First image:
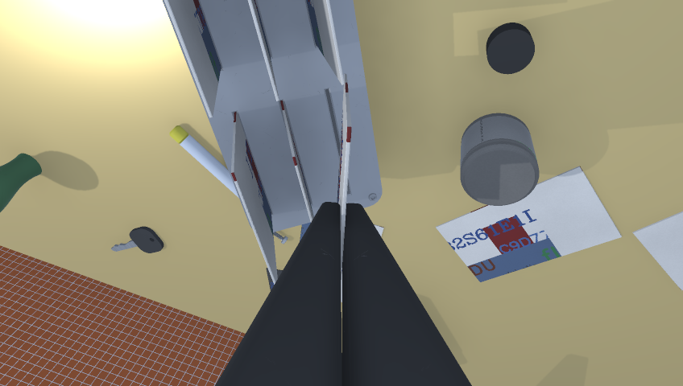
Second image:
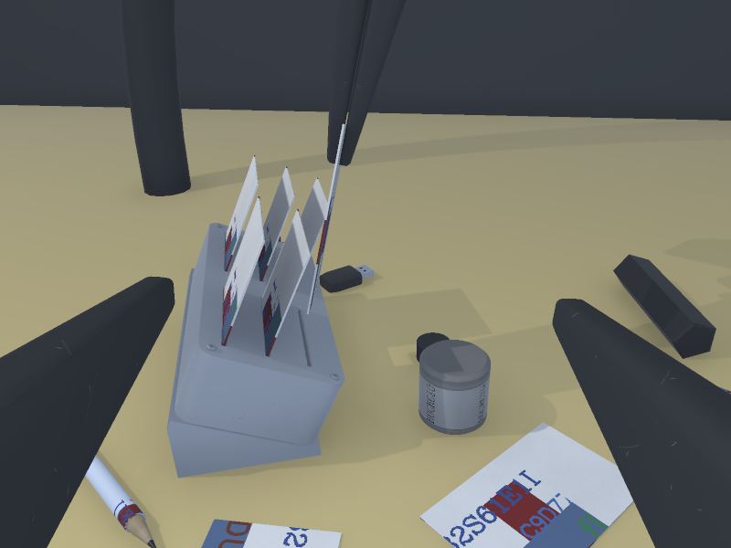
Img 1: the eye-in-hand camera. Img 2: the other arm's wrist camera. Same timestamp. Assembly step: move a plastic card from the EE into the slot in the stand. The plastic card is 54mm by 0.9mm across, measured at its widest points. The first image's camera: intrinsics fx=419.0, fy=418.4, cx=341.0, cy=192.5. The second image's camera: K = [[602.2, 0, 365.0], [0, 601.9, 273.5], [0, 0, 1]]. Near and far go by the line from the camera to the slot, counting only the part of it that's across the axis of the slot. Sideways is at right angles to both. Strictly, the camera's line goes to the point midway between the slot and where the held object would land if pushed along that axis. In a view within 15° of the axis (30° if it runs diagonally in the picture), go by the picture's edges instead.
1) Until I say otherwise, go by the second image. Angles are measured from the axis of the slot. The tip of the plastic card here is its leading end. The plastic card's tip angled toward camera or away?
toward
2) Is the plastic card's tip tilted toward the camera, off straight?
Yes.
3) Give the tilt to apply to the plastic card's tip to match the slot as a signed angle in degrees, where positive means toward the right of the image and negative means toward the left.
-12°
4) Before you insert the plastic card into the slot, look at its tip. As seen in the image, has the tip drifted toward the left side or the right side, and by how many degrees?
The right side, 12 degrees
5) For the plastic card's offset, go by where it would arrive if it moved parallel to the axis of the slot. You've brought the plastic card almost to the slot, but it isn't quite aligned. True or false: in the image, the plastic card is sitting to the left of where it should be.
True
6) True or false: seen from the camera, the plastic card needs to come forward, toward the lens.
True
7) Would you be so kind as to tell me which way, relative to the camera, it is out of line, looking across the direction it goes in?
Away from the camera
